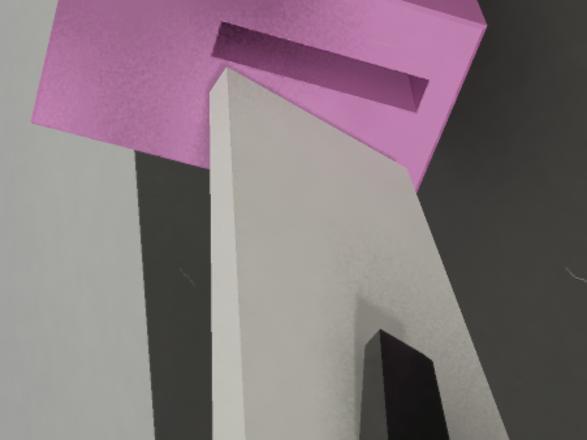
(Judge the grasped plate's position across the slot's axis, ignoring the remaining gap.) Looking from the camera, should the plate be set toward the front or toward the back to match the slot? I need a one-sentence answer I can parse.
It should be set toward the front.
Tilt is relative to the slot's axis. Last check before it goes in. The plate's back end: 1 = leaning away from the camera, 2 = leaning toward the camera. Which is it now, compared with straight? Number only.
2
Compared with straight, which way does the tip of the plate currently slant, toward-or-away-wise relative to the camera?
Away from the camera
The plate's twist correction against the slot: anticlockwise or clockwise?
The twist correction is anticlockwise.
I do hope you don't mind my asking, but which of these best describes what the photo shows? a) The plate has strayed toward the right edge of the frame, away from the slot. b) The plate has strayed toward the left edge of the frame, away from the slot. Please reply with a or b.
b
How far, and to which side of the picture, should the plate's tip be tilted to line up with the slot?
5° to the right
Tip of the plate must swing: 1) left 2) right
2
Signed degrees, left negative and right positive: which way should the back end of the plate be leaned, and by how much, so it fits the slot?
-5°
